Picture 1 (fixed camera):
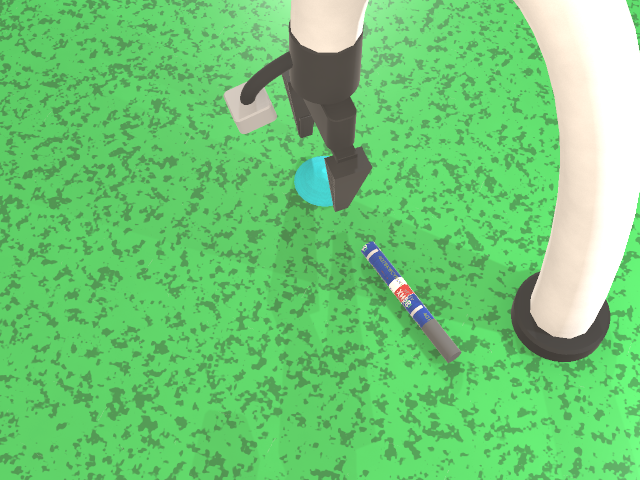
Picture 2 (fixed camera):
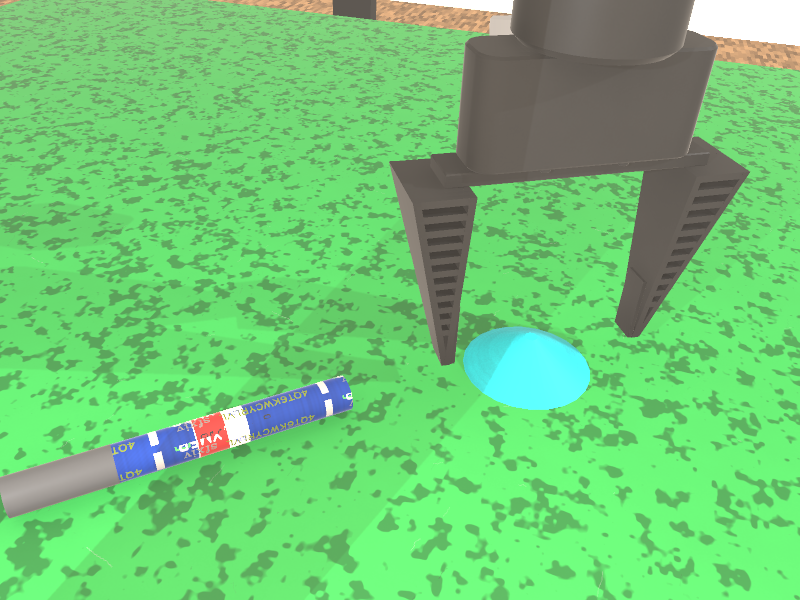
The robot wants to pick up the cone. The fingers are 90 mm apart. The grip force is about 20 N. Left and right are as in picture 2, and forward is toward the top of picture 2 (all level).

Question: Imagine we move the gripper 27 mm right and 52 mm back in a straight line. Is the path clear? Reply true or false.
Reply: true
